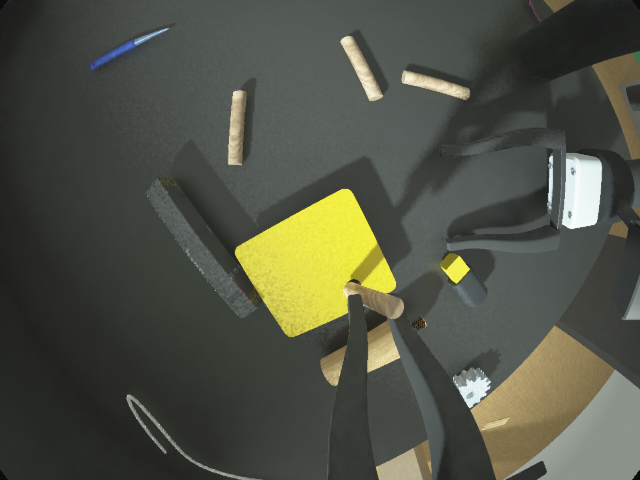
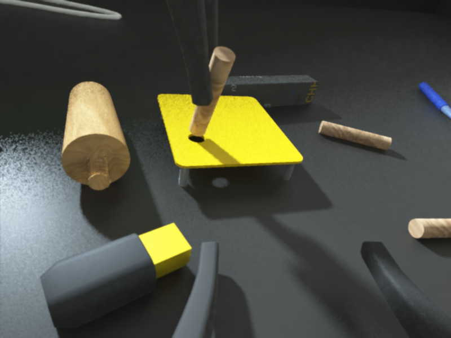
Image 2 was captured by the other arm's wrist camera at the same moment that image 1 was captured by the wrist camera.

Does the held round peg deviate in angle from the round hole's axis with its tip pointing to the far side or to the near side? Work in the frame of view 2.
Far side

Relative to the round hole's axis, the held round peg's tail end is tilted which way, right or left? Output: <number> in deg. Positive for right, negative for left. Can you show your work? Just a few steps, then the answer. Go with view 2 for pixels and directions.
Tip at (197, 129)
50 mm back along its center line: (222, 60)
If it were straight, that would be at (208, 41)
The difference has a component of 15.5 px right
At about 2.1 px/mm, that's 15.5 / 2.1 = 7.4 mm
Its tail end leans asin(7.4 / 50) = 9° that way, so its tip points left
Final answer: 9

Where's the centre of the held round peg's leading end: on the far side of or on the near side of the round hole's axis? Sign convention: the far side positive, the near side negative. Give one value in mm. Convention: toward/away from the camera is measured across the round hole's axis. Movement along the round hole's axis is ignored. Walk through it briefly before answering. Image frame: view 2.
View 2: tip at (197, 129), round hole at (196, 137)
View 1: tip at (350, 289), round hole at (353, 286)
Let g be the gap along the axis, d the offset away from view 2's camera, and s the offset to the right in view 2
s ≈ -0.2 mm
In view 2 it looks 4.9 mm out along the axis: 0.86 g + 0.52 d = 4.9
In view 1 it looks -2.6 mm across the axis (right is positive): -0.99 d + 0.1 s = -2.6
Solving: g = 4.1 mm, d = 2.6 mm
Final answer: 2.6
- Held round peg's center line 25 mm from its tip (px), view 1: (367, 297)
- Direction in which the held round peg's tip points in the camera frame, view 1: [-0.26, 0.03, 0.96]
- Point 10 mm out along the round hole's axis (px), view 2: (198, 122)
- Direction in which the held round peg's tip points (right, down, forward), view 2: [-0.29, 0.53, 0.80]
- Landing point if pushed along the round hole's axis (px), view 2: (196, 135)
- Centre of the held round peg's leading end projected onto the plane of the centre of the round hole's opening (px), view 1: (349, 287)
